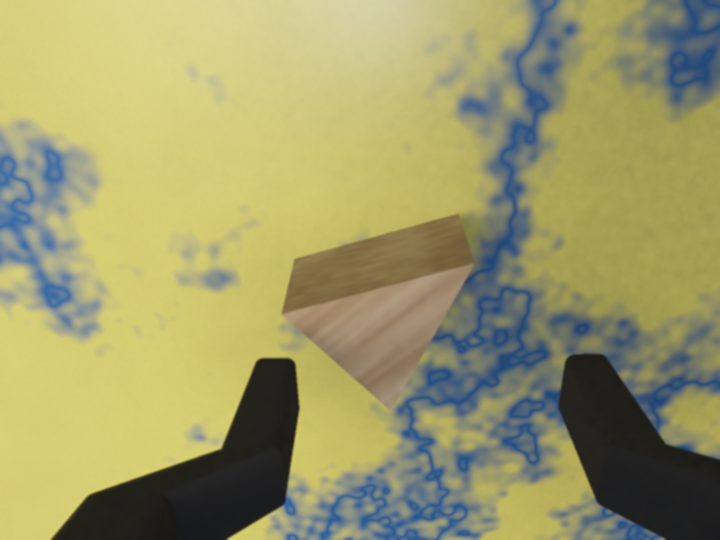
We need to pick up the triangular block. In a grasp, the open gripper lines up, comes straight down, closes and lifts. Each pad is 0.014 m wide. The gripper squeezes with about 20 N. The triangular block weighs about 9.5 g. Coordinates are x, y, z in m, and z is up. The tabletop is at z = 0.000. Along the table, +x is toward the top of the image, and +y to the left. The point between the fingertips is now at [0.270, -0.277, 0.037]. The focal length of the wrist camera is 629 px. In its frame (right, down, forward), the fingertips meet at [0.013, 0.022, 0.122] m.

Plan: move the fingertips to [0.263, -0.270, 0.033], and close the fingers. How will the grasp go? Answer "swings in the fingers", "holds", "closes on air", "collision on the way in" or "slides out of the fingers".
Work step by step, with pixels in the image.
Open fingertips: [268, 401] and [514, 399]
Their height above the table: 0.033 m
Way in: clear.
Between the pads: nothing. They close 0.007 m short of it.
Answer: closes on air

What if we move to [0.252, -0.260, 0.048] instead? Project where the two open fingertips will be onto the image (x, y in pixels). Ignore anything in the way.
[205, 498] and [469, 496]
